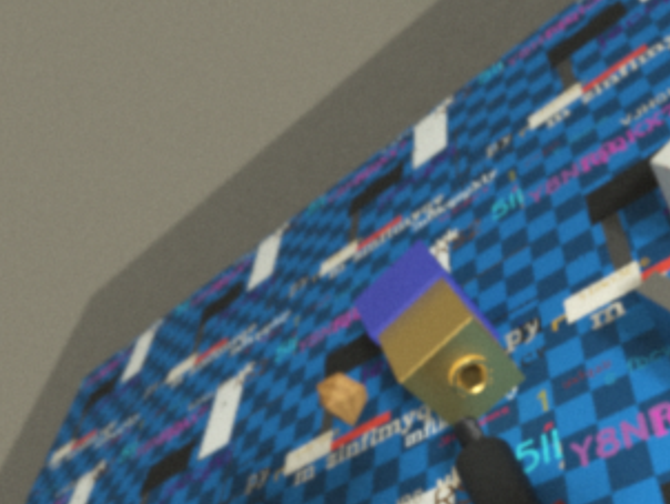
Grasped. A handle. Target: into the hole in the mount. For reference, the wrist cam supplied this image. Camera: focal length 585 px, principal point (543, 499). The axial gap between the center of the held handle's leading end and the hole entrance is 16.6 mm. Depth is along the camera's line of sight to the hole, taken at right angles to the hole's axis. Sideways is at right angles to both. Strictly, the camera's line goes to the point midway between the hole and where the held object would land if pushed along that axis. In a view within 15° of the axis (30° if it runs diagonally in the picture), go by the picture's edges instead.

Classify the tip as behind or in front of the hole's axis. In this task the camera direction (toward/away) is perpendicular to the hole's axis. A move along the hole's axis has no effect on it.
behind
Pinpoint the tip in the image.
(465, 427)
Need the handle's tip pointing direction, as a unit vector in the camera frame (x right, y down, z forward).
[-0.39, -0.64, 0.66]
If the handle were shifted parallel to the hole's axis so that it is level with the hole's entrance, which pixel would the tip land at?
(451, 402)
